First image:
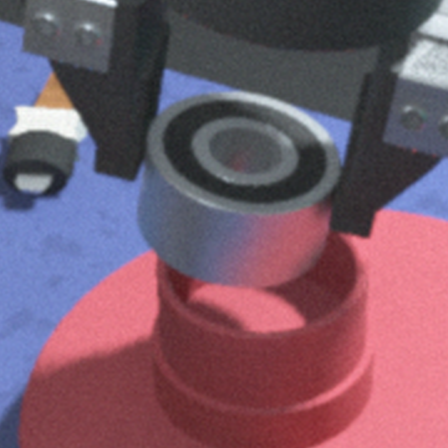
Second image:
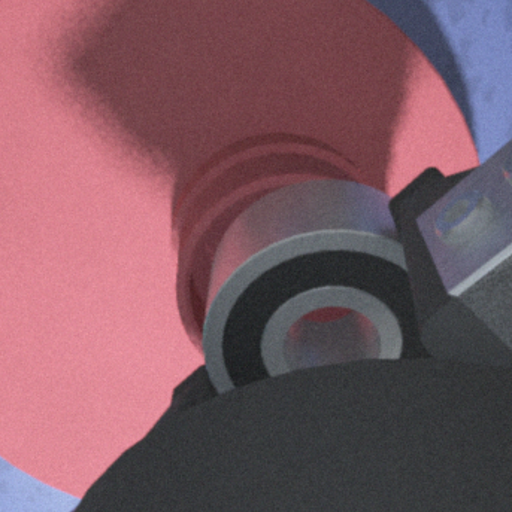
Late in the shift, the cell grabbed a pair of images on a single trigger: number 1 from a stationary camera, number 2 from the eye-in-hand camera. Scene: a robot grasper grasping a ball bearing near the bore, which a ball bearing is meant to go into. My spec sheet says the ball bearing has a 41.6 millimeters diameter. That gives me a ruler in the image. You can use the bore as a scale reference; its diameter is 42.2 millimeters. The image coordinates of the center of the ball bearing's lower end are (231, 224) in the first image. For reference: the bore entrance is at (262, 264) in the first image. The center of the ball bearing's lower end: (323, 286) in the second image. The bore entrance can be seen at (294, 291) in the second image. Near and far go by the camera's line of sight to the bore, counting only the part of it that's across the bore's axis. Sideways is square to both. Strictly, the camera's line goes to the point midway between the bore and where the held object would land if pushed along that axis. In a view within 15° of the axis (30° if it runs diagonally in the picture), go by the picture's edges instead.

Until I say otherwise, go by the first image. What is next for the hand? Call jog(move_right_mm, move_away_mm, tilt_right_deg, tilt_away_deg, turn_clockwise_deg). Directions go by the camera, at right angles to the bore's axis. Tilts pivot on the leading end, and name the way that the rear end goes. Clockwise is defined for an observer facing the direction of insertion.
jog(6.7, -0.3, -9, 0, 0)
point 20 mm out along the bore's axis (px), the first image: (262, 195)
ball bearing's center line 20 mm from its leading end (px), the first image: (245, 153)
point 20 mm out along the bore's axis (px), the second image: (307, 332)
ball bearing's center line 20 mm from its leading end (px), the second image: (331, 345)
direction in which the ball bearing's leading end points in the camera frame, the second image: [0.00, -0.52, 0.85]
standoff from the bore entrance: 12 mm
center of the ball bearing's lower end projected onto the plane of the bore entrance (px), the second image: (313, 265)
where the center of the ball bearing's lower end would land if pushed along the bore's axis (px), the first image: (232, 264)
